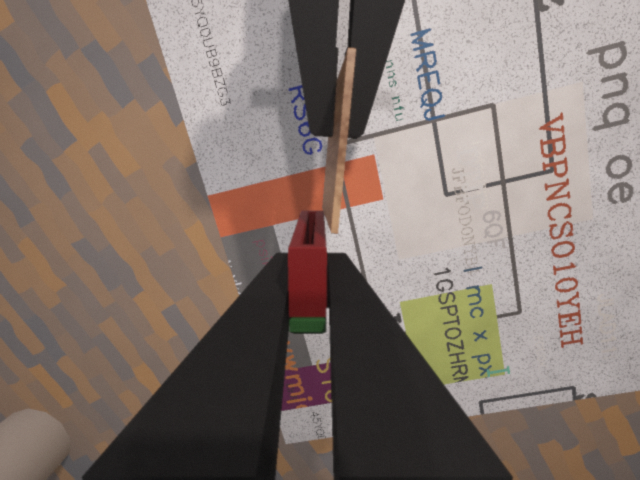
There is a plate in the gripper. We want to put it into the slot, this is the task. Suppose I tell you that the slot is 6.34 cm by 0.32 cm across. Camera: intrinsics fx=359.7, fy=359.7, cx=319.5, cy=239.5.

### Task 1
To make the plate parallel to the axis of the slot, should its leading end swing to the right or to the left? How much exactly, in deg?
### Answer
5 degrees right
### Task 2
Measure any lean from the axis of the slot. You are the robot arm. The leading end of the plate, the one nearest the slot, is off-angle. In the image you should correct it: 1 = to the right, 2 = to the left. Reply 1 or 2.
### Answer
1
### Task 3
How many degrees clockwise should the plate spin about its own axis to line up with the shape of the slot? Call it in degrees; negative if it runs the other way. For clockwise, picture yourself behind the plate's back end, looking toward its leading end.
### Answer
2
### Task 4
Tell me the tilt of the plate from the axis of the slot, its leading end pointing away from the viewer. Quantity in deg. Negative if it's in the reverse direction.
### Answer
-1
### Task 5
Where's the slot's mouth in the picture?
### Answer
[310, 224]
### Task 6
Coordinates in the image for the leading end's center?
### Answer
[328, 218]
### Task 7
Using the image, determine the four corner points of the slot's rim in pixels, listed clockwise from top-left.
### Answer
[308, 211], [315, 211], [313, 244], [302, 244]
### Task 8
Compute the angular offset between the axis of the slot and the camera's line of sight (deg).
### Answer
79
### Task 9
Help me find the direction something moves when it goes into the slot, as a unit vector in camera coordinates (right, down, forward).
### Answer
[0.00, 0.97, 0.23]
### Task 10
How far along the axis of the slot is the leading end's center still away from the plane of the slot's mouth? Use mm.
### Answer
2 mm
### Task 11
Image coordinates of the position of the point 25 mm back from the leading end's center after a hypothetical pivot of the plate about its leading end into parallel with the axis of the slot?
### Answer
[328, 150]
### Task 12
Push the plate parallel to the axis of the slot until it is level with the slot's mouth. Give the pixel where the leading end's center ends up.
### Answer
[328, 224]
